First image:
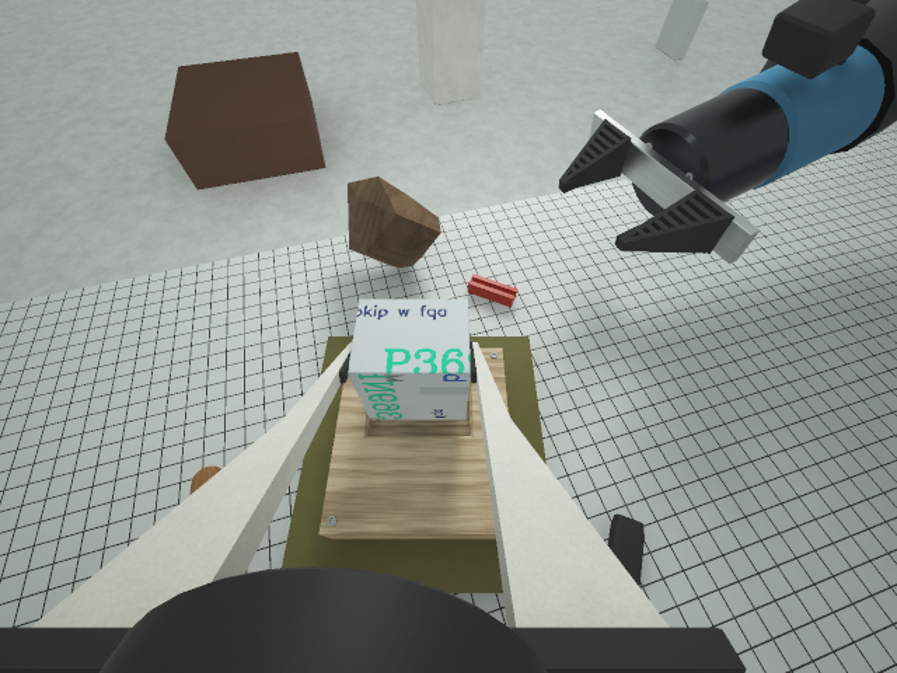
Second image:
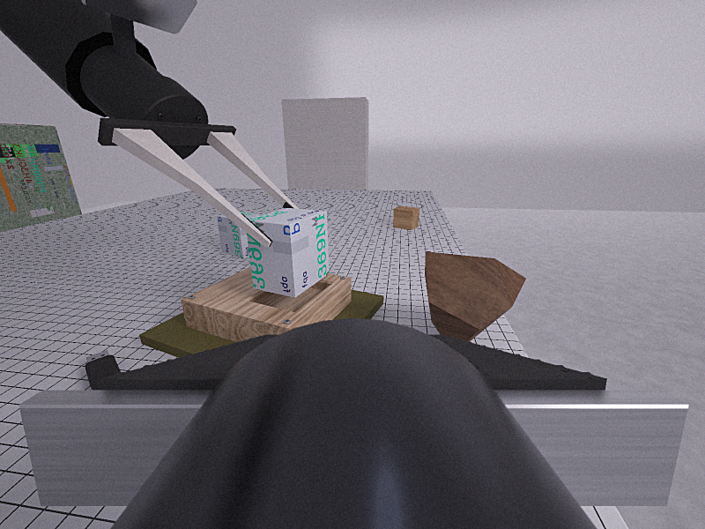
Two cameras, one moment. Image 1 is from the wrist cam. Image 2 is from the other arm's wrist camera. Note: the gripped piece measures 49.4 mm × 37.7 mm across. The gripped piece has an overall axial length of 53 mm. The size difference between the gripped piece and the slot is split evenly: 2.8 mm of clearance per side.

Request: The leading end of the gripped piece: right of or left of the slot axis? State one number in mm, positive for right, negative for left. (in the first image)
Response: 0.5
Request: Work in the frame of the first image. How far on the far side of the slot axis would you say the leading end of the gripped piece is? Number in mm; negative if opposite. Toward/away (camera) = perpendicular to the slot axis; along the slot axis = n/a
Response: 2.4
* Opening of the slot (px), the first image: (420, 397)
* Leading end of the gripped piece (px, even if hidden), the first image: (419, 386)
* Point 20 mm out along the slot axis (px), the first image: (417, 381)
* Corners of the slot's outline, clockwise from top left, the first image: (375, 363), (468, 363), (470, 435), (366, 435)
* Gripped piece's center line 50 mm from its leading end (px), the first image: (412, 337)
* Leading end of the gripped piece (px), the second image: (293, 281)
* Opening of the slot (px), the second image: (291, 290)
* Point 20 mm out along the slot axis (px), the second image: (289, 267)
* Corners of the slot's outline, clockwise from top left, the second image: (247, 299), (289, 274), (331, 282), (294, 310)
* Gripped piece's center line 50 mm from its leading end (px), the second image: (288, 219)
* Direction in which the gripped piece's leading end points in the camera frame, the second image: [0.01, 0.94, 0.35]
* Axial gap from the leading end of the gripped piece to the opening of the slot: 8.8 mm
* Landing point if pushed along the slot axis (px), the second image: (294, 291)
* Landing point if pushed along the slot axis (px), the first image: (420, 393)
